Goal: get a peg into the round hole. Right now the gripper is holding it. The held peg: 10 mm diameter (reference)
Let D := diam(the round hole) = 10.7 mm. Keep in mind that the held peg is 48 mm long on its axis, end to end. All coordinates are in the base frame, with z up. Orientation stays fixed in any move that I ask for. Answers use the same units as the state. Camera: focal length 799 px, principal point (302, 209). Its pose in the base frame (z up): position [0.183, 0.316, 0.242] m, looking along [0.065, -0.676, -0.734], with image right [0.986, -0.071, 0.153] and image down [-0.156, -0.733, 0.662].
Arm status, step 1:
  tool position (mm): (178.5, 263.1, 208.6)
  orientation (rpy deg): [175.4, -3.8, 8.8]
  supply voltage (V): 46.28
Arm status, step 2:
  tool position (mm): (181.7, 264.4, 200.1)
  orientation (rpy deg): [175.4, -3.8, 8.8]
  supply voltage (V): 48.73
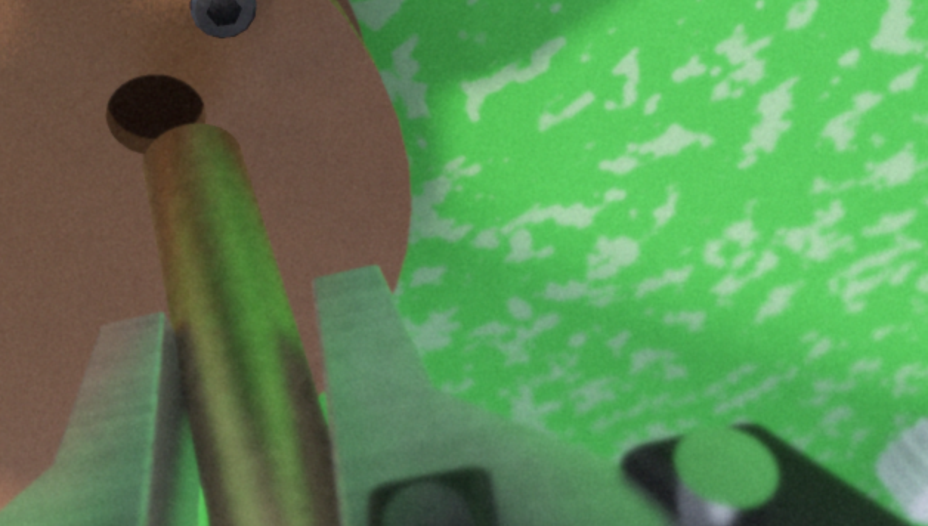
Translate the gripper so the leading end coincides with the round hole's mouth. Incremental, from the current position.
(-3.5, -0.4, -8.8)
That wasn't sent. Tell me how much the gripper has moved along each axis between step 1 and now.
(3.2, 1.3, -8.5)
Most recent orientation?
[175.4, -3.8, 8.8]
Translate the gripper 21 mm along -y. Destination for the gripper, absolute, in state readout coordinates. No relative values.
(181.7, 243.4, 200.1)
